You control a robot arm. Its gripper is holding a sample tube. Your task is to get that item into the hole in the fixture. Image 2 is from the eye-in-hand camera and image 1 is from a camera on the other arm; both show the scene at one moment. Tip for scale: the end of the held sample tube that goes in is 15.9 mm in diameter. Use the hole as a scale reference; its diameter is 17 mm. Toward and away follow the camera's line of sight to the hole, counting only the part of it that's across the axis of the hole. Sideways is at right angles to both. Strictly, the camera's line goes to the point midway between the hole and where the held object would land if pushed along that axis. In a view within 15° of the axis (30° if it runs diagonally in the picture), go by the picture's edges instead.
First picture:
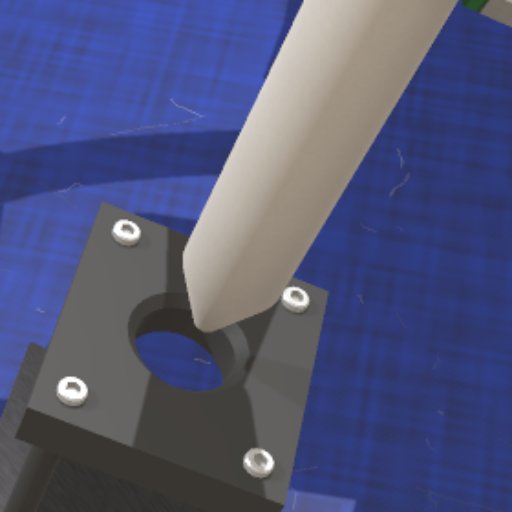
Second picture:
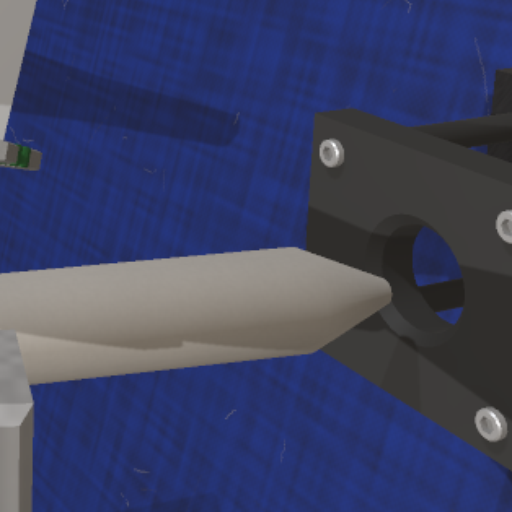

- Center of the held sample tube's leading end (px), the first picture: [206, 321]
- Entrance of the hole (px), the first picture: [189, 341]
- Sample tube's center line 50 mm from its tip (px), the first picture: [318, 113]
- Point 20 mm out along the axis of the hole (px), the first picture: [232, 258]
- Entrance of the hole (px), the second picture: [412, 280]
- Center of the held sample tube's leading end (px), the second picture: [383, 291]
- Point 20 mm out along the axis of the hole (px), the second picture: [305, 300]
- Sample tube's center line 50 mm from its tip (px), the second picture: [75, 322]
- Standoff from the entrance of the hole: 6 mm
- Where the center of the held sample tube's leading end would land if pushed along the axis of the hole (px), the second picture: [412, 285]
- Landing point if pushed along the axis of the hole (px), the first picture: [194, 343]
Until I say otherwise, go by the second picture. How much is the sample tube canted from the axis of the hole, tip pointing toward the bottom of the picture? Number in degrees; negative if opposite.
5
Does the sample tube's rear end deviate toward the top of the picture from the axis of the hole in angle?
Yes
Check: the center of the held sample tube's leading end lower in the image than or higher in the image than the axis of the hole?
Lower
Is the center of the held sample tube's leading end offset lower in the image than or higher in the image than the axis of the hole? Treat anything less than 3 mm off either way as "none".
none
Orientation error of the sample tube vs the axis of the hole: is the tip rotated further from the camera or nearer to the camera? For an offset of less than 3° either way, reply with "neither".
Nearer
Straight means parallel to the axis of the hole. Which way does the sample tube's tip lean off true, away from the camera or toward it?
Toward
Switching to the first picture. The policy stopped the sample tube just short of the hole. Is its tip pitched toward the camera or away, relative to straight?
Its tip is pitched away from the camera.
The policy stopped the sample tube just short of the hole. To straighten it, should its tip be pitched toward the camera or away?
Its tip should be pitched toward the camera.
